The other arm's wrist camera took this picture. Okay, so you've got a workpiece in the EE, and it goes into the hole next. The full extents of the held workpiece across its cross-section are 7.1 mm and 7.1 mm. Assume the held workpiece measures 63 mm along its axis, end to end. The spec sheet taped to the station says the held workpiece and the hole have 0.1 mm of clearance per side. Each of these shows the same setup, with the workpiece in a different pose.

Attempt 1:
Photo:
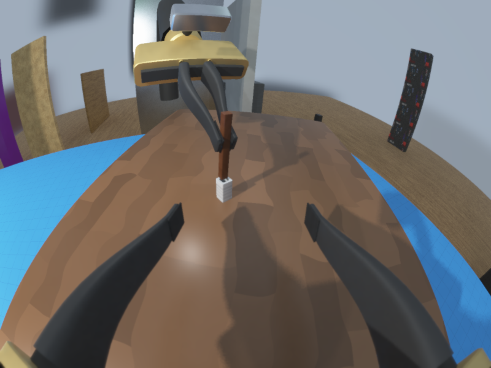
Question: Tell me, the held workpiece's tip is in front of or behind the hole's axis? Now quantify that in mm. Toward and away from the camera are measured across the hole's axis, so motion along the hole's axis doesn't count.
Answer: behind, 0.5 mm

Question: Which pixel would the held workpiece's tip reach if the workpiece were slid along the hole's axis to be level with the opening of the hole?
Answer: (222, 179)

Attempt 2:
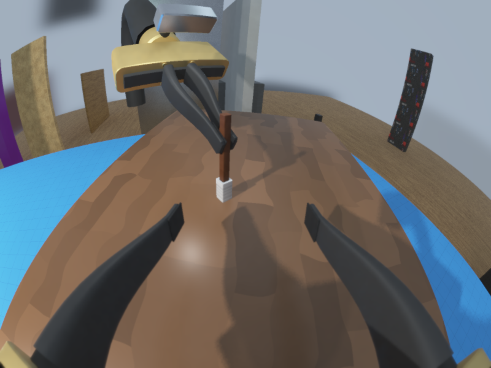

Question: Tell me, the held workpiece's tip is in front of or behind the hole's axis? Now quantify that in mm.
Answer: 0.0 mm

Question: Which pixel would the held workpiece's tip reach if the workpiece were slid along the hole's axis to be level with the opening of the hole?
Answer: (224, 179)

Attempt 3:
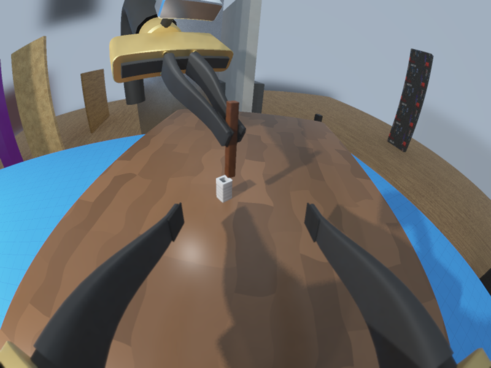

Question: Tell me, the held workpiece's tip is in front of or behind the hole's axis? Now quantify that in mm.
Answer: in front, 11.9 mm

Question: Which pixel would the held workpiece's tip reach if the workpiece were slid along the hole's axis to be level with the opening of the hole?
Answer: (229, 187)

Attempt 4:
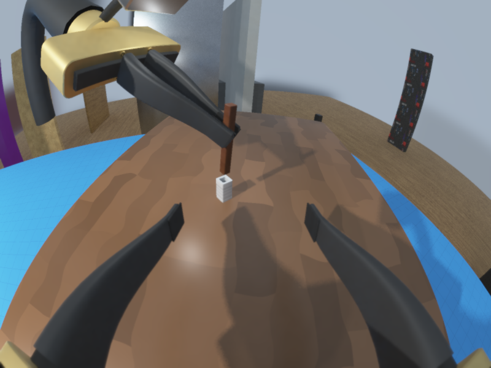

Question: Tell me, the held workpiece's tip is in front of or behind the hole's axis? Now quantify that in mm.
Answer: in front, 2.2 mm

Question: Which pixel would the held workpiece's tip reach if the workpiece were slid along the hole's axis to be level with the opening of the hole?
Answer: (224, 180)
